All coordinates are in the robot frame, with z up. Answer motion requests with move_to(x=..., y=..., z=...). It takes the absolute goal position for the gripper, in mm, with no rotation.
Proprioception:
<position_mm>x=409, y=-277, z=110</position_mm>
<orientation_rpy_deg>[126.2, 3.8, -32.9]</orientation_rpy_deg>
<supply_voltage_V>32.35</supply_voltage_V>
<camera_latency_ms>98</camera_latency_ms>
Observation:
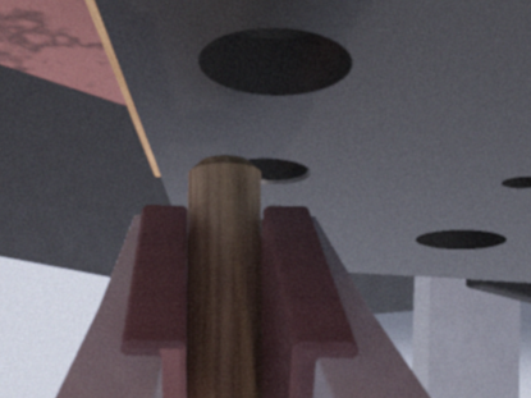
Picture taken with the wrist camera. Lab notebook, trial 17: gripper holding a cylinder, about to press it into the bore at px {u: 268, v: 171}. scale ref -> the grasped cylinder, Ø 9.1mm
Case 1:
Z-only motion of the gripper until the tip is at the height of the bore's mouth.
move_to(x=409, y=-277, z=105)

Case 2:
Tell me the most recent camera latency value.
98 ms
